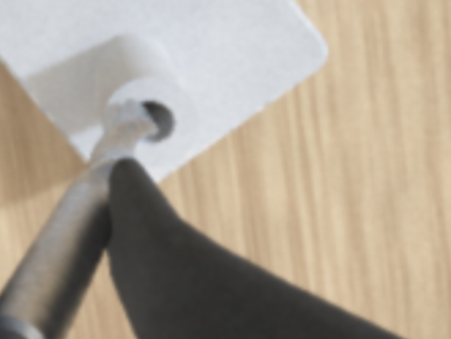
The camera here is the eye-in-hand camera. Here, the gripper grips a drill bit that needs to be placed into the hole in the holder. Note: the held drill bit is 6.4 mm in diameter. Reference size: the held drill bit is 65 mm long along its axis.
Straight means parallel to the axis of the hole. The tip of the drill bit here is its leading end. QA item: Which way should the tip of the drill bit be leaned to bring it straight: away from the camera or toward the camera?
The tip should be leaned 6° toward the camera.
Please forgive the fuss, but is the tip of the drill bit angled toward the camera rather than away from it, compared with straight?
No
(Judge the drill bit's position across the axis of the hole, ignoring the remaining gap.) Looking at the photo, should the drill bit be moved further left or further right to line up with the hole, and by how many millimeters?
Further right, 1 mm
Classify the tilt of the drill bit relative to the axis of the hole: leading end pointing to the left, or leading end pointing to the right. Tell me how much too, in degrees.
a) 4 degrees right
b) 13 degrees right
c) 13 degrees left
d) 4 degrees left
b
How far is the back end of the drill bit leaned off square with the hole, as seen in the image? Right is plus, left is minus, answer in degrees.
-13°
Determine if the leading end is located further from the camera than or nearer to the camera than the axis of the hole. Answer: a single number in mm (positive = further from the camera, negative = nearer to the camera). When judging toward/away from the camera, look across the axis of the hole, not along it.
-2
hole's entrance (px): (150, 123)
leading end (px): (139, 116)
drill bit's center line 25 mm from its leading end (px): (107, 176)
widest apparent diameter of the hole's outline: 46 px
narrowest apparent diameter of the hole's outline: 43 px
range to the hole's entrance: 12.7 cm
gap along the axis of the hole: 2 mm
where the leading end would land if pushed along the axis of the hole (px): (138, 113)
